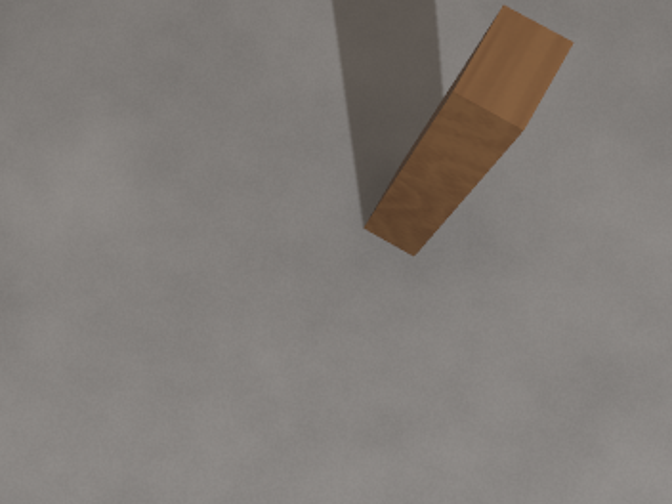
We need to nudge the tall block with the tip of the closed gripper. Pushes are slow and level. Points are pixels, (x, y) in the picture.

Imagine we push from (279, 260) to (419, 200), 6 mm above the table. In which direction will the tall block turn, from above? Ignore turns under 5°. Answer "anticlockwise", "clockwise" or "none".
none
